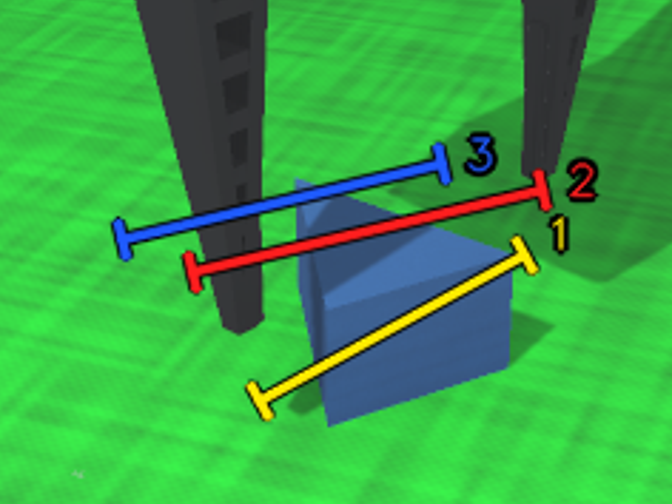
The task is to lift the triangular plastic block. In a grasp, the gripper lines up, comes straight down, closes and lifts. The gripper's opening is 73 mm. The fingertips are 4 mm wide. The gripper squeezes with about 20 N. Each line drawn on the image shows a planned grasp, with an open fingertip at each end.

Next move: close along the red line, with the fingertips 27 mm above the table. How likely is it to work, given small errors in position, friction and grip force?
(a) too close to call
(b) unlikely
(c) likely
b
